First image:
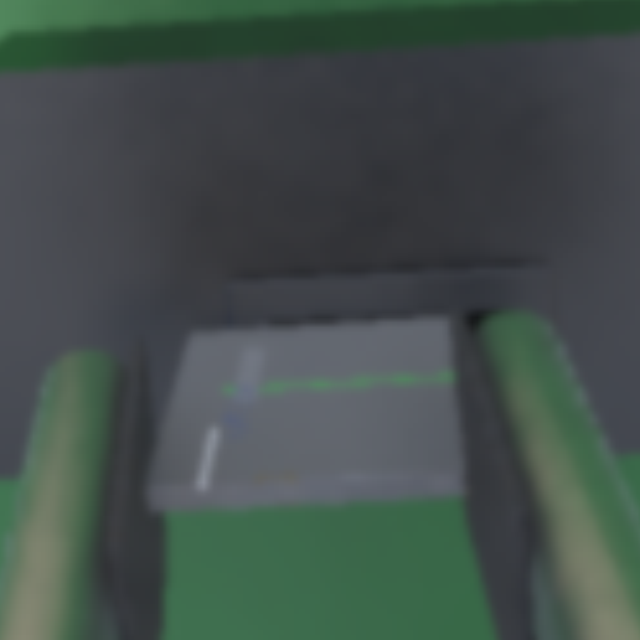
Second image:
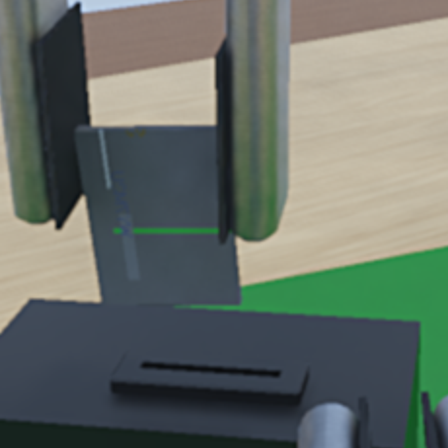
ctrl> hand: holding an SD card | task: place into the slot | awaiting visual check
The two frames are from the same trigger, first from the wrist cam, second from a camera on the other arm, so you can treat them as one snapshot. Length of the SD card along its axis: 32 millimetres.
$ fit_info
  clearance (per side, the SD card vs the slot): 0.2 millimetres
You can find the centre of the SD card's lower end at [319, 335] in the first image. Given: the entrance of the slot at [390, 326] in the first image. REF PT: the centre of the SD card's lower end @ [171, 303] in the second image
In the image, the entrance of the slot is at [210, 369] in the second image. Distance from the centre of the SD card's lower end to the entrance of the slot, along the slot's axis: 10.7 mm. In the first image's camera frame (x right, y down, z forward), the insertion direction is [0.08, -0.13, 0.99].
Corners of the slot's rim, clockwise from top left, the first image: [267, 320], [513, 308], [515, 332], [269, 344]
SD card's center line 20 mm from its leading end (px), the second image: [158, 196]
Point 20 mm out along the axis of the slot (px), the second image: [204, 262]
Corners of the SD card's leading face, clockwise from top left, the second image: [104, 299], [242, 300], [240, 306], [101, 305]
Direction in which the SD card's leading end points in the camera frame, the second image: [0.05, 0.91, 0.42]
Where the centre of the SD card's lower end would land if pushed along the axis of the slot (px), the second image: [175, 358]
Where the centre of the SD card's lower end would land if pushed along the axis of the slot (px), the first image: [319, 302]

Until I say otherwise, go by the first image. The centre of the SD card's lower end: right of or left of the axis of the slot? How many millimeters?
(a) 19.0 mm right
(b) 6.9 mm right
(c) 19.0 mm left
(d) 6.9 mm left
d

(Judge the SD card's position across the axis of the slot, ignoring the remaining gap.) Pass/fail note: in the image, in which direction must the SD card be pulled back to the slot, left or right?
Right

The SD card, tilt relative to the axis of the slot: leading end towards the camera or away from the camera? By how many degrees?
4° towards

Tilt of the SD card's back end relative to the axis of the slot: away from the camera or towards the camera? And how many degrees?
4° away

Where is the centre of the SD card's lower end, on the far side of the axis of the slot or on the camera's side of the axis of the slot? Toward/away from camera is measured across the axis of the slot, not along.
Camera's side

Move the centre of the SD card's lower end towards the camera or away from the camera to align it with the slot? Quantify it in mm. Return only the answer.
2.8 mm away

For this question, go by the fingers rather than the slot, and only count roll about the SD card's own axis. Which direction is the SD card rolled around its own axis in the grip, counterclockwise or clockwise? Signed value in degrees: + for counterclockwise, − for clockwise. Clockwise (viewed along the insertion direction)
0

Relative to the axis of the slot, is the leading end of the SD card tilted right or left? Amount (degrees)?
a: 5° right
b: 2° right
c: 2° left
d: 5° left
b

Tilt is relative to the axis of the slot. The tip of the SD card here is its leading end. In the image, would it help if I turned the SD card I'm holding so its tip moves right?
No
